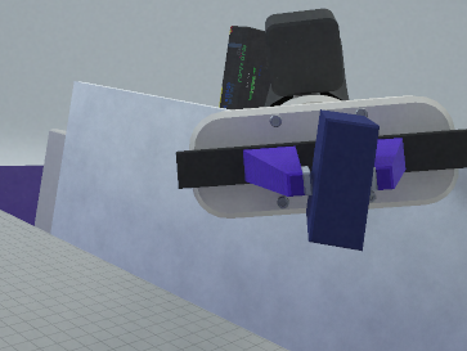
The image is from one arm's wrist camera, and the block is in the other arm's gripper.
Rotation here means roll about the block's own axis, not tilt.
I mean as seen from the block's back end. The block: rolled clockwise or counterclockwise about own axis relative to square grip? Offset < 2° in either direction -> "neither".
counterclockwise

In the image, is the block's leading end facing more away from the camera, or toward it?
toward

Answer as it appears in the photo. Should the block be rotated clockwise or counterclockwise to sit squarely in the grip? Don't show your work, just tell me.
counterclockwise

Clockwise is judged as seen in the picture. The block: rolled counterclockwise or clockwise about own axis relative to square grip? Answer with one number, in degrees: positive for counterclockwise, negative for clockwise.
-13

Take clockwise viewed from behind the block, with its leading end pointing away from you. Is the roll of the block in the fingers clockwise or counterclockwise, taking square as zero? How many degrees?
13° counterclockwise
